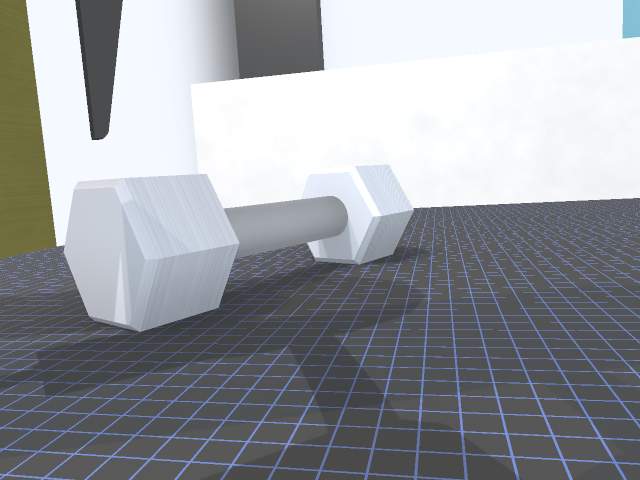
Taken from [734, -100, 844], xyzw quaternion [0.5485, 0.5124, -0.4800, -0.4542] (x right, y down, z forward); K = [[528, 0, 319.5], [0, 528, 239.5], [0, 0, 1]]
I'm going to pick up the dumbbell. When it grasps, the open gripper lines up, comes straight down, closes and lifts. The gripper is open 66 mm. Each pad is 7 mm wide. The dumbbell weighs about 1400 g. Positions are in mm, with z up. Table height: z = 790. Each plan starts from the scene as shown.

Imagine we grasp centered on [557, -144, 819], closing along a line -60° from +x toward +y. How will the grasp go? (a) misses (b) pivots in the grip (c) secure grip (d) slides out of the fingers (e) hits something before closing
a

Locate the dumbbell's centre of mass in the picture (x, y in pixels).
[272, 226]

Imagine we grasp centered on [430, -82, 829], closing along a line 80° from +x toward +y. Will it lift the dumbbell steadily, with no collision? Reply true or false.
false
